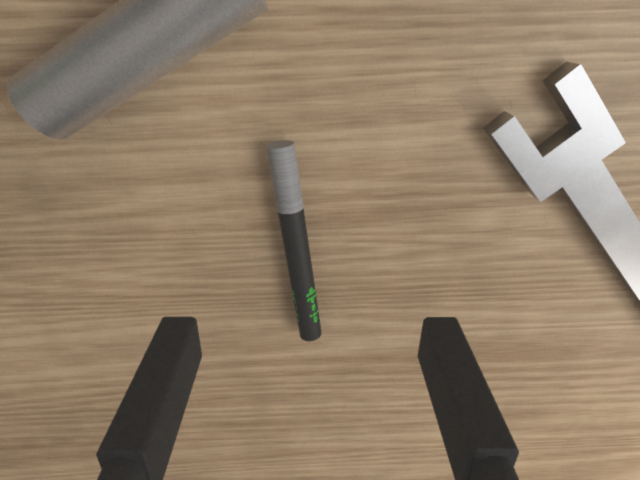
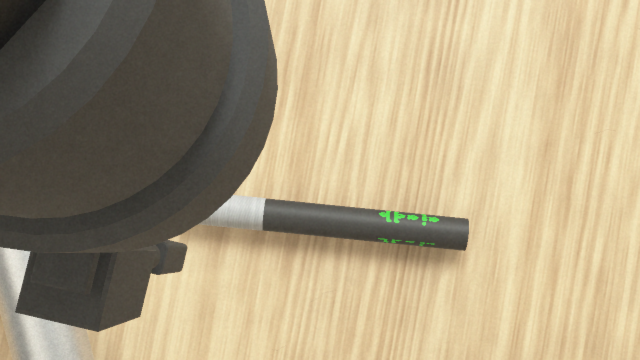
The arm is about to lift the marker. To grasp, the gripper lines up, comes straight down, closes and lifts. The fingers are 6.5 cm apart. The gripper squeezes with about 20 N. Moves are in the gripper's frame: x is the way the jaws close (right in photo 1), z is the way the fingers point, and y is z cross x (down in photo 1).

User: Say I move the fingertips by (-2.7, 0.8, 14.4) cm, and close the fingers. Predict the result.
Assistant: It's held firmly, and lifts cleanly.

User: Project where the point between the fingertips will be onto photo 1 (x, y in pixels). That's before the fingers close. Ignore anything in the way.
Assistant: (265, 185)

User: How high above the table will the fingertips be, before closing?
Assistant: 0.6 cm
